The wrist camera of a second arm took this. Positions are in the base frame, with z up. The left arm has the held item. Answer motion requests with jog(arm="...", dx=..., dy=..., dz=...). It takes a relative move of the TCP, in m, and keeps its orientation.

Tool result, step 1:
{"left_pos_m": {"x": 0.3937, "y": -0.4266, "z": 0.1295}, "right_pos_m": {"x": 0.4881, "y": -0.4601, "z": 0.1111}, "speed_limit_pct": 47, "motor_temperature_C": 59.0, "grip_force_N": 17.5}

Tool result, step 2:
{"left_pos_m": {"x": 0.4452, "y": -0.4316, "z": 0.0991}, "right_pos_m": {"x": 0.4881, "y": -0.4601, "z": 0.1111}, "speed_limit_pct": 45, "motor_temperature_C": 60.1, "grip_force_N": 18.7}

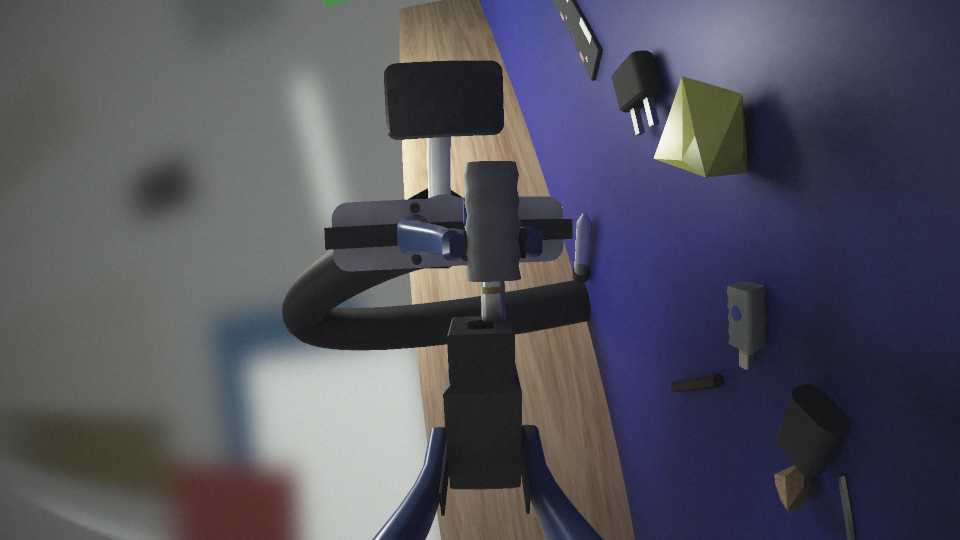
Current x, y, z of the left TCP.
{"x": 0.4452, "y": -0.4316, "z": 0.0991}
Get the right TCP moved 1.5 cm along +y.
jog(arm="right", dx=0.0000, dy=0.0150, dz=0.0000)
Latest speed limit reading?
45%
